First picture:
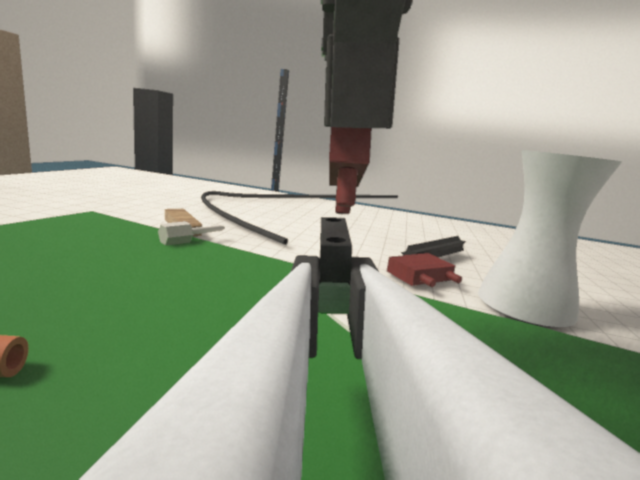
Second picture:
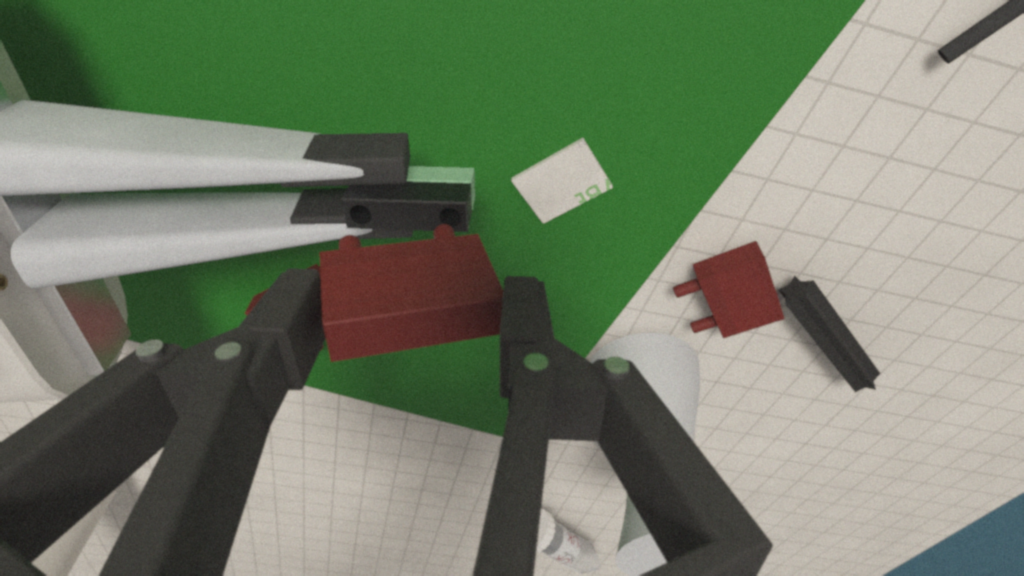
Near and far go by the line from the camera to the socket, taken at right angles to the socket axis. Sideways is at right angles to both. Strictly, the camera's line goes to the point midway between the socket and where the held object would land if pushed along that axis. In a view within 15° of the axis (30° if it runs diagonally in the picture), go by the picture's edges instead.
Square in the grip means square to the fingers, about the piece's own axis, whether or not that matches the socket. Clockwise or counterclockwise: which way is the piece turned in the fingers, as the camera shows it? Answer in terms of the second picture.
clockwise

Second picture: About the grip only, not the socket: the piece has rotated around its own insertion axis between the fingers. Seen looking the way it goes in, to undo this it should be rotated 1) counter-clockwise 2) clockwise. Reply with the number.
1

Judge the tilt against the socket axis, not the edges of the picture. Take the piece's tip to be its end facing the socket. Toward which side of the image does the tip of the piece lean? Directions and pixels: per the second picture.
Left

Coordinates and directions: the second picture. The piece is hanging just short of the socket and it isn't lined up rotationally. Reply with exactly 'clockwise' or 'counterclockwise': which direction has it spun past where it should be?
clockwise

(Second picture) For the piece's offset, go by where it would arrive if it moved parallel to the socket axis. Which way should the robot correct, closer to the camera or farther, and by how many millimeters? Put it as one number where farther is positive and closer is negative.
-3.1 mm

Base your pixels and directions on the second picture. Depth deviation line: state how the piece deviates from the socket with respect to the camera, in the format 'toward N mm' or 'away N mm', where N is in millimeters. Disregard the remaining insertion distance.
away 3.1 mm

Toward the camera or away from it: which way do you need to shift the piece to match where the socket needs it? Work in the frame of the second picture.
Toward
